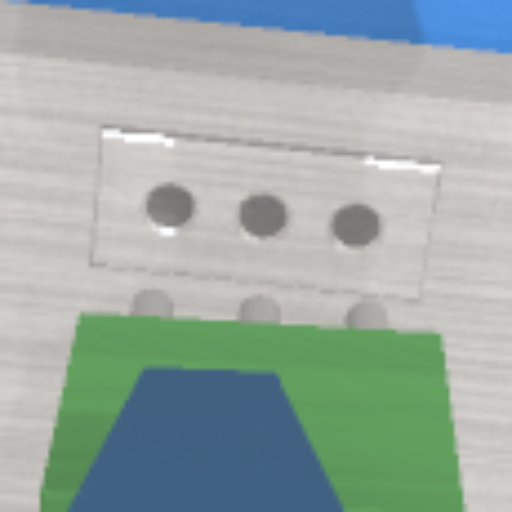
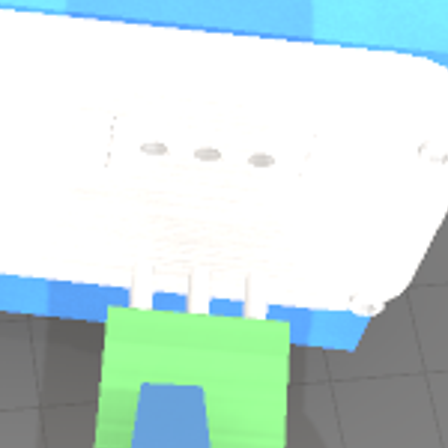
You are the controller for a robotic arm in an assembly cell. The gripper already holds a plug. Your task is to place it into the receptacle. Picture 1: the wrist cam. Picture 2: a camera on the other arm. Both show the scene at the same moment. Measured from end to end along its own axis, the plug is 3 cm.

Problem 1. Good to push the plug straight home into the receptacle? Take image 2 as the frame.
No. Twist the plug 3° clockwise, as seen from its back end. Move the plug 3 mm away from the viewer. Then push it straight in.
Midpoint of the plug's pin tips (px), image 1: [259, 312]
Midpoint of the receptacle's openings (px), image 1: [262, 219]
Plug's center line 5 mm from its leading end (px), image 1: [258, 347]
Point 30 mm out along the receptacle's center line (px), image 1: [254, 413]
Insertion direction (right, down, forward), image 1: [0.05, -0.37, 0.93]
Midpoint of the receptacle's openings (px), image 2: [207, 157]
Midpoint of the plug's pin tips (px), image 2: [200, 272]
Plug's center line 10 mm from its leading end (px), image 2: [195, 334]
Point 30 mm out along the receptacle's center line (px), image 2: [194, 337]
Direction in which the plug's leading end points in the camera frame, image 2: [0.11, -0.91, 0.41]
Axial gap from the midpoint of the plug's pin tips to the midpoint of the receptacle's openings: 21 mm
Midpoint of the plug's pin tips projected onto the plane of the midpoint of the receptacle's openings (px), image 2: [209, 146]
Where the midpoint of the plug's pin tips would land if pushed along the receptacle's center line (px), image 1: [265, 187]
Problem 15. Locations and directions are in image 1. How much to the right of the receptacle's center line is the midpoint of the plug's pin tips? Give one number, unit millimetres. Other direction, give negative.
0
